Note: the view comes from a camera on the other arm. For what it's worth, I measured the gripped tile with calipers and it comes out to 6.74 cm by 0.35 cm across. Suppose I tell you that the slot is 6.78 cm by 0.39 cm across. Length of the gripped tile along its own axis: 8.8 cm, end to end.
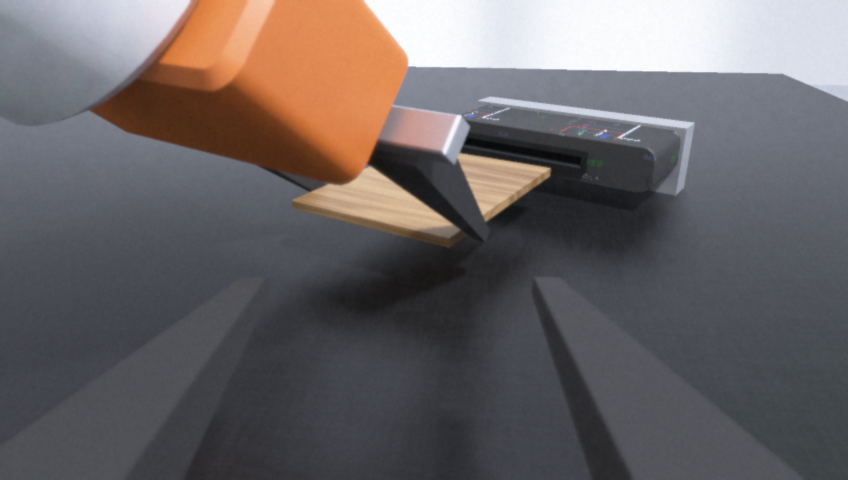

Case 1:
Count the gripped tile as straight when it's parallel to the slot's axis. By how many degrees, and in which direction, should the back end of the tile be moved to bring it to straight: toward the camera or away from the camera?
3°, away from the camera
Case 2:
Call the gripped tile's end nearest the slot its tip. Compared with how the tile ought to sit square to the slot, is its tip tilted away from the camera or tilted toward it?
Away from the camera
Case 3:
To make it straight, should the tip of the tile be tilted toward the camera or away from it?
The tip should be tilted 3° toward the camera.
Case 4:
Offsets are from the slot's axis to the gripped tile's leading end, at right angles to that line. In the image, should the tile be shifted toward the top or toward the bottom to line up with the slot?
Toward the bottom
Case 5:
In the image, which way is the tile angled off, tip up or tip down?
Tip up
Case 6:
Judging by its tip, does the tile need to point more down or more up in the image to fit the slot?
down
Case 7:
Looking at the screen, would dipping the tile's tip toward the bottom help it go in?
Yes
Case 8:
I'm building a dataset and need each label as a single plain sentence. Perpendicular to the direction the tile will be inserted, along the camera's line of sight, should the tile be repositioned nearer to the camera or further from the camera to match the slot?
It should be repositioned nearer to the camera.
